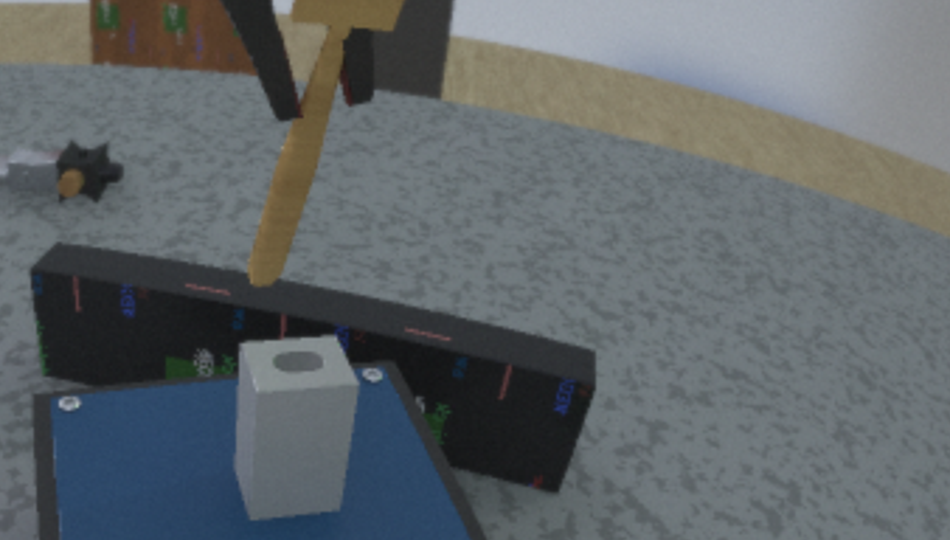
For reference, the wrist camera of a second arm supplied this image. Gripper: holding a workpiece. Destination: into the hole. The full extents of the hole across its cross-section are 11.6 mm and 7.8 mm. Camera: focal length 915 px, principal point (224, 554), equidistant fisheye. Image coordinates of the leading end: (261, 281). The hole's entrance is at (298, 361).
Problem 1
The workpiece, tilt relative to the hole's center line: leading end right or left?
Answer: Left
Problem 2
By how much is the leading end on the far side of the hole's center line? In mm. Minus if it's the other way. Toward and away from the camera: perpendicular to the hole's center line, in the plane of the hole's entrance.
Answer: 14
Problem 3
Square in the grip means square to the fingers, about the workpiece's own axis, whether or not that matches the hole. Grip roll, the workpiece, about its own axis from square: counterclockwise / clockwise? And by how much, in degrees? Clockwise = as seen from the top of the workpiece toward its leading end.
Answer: Hard to tell from this view: probably between 16° clockwise and 15° counterclockwise. I'd look again from closer, or from another side.
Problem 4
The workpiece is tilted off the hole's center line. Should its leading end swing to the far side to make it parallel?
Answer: No
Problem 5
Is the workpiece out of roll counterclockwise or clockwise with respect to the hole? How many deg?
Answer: Hard to tell from this view: somewhere between 19° clockwise and 13° counterclockwise. I'd look again from closer, or from another side.
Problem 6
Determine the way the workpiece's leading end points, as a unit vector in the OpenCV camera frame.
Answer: [-0.17, 0.42, 0.89]
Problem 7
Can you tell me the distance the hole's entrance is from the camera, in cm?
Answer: 20.5 cm
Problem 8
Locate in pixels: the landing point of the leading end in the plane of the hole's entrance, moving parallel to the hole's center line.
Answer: (258, 323)
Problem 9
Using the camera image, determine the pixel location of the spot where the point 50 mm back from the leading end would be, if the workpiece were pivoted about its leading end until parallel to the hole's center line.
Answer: (272, 72)
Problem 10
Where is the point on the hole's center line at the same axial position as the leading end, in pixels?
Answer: (302, 318)
